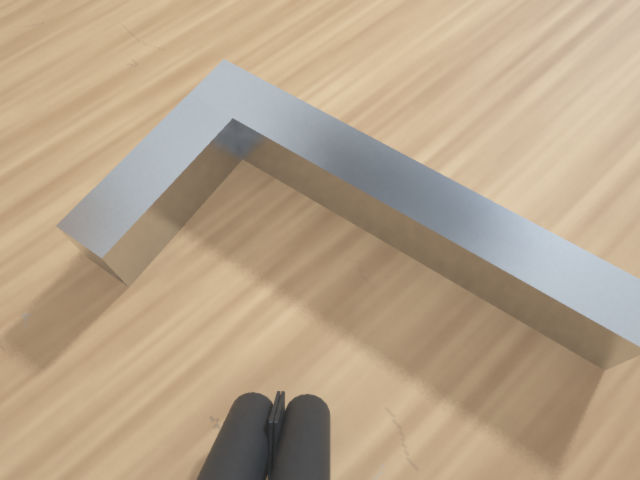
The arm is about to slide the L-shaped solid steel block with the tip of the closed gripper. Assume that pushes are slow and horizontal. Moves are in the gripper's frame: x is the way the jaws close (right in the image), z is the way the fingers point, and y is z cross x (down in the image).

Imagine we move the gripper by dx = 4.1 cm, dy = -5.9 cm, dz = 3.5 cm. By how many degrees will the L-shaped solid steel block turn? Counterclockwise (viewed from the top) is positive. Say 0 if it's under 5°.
27

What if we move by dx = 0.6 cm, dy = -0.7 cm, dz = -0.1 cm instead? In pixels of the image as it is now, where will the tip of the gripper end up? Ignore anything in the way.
[306, 397]

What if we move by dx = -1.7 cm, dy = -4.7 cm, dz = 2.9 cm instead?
[230, 210]
